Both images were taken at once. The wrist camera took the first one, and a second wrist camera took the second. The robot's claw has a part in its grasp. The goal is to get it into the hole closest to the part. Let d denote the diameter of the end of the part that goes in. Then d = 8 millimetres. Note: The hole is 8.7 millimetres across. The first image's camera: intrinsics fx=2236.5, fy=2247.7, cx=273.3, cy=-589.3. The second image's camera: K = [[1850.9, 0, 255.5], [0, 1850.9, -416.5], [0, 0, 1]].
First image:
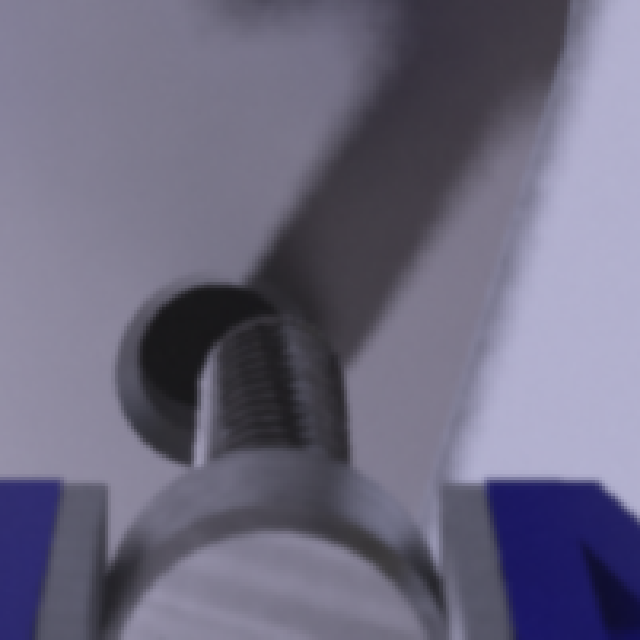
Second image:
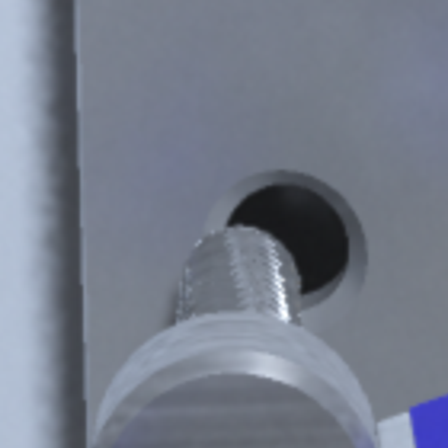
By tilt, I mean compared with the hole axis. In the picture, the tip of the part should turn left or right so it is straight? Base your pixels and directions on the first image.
left

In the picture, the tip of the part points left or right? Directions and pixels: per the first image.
right
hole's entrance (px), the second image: (283, 254)
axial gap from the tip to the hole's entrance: 2 mm
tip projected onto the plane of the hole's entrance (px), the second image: (243, 270)
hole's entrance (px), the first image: (216, 369)
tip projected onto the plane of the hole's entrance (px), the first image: (269, 363)

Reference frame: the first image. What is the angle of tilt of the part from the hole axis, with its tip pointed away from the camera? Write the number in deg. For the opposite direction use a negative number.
4

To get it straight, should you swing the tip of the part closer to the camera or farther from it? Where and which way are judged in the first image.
closer
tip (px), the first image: (273, 383)
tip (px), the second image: (239, 283)
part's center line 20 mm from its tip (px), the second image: (235, 419)
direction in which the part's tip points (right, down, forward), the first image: [0.00, 0.00, 1.00]

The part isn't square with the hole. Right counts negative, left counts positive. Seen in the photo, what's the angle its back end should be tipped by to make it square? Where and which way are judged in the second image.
6°

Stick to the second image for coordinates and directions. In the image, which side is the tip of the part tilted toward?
Left
